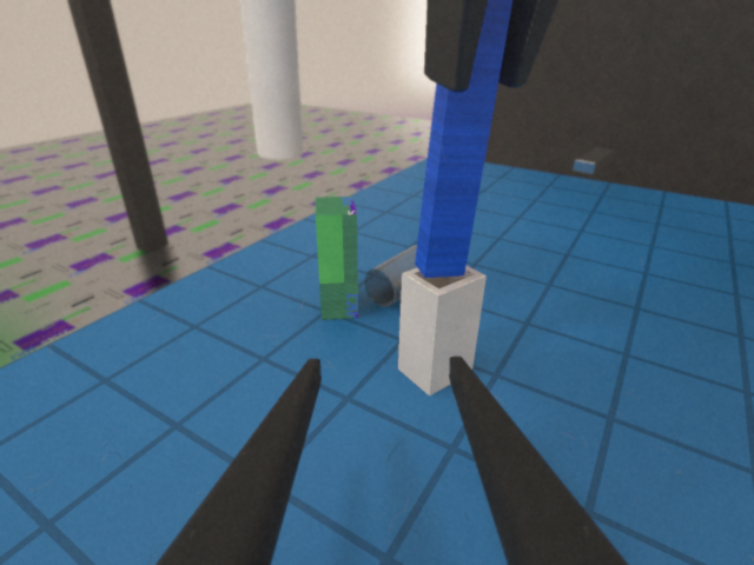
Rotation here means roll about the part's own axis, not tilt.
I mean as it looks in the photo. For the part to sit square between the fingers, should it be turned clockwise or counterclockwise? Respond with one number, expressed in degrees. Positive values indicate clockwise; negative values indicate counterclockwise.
-18
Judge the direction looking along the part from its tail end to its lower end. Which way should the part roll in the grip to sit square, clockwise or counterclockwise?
counterclockwise
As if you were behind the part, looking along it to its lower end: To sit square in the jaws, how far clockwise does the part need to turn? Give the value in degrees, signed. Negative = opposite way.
-18
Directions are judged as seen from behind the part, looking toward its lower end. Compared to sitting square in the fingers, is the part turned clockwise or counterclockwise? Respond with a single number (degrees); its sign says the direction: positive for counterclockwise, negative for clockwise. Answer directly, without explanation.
-18
